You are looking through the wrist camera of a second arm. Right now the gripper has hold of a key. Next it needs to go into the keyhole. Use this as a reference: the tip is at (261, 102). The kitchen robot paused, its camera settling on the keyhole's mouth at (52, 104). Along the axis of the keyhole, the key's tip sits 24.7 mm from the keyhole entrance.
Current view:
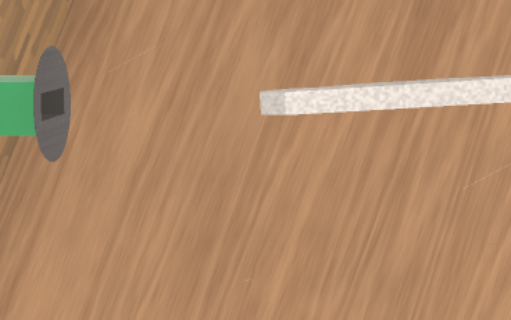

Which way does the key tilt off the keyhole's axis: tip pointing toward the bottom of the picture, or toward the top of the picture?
Down
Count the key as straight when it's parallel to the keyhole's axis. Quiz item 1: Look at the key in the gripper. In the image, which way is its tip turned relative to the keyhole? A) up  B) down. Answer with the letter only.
B
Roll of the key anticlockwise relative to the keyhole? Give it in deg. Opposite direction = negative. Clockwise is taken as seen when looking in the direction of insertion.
-1
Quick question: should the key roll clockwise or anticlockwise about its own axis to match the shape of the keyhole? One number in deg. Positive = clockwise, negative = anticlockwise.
-1
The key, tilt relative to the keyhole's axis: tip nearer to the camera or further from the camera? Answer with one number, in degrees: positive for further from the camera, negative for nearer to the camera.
-3
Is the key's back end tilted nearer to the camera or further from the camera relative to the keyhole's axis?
Further
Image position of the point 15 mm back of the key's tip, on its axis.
(402, 94)
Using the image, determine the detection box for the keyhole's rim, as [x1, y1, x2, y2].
[40, 87, 64, 121]
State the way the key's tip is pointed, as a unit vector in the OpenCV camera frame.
[-0.94, 0.06, 0.34]
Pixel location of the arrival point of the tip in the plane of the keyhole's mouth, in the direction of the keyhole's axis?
(52, 104)
